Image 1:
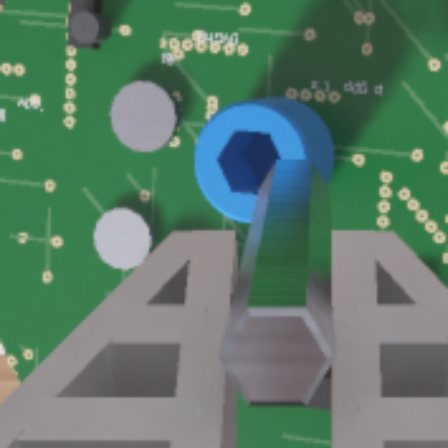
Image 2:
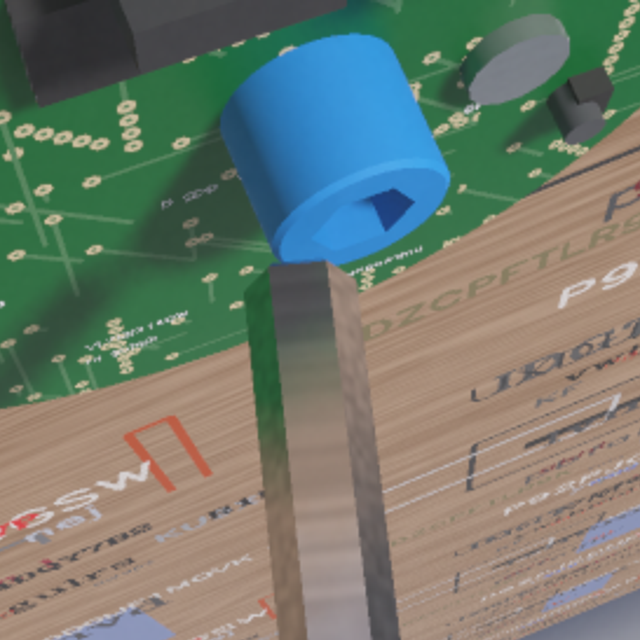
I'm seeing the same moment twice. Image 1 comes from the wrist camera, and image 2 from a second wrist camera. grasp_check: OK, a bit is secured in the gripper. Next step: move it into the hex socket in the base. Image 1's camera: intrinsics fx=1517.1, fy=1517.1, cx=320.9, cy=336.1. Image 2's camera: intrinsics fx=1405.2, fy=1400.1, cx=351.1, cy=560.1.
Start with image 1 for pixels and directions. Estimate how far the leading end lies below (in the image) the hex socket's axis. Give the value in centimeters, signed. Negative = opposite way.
0.38
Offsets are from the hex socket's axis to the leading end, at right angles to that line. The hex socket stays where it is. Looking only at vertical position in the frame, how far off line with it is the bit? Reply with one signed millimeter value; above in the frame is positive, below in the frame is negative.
-3.8 mm
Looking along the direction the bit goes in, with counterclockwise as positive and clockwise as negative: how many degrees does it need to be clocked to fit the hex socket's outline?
-4°
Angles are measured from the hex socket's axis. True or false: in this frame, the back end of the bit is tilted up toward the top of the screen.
False
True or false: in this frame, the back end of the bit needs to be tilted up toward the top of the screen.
True
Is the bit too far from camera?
No
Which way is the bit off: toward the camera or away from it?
Toward the camera, 4.7 mm.
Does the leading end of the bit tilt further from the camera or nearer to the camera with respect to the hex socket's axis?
Further
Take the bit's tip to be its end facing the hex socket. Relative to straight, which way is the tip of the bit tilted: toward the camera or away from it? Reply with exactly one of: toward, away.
away
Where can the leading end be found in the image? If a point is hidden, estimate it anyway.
[294, 189]
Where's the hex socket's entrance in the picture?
[250, 162]
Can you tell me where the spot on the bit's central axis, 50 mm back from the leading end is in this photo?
[281, 313]
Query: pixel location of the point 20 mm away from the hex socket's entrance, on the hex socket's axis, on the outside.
[177, 181]
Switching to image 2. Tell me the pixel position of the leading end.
[299, 279]
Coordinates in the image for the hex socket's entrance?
[363, 220]
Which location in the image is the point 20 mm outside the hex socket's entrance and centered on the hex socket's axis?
[488, 500]
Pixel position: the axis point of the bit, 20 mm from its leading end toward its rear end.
[334, 592]
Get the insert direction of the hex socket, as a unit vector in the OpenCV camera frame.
[-0.38, -0.91, 0.18]
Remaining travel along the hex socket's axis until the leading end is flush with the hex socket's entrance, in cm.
0.31 cm
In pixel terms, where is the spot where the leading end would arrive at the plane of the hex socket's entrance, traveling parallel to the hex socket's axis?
[280, 236]
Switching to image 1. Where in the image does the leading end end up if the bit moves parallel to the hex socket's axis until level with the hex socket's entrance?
[303, 186]
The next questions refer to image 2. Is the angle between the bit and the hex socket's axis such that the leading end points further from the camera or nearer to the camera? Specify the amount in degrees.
Further, 6 deg
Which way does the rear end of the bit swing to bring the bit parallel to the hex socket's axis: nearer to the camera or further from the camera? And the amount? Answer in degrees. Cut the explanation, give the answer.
Further, 6 deg
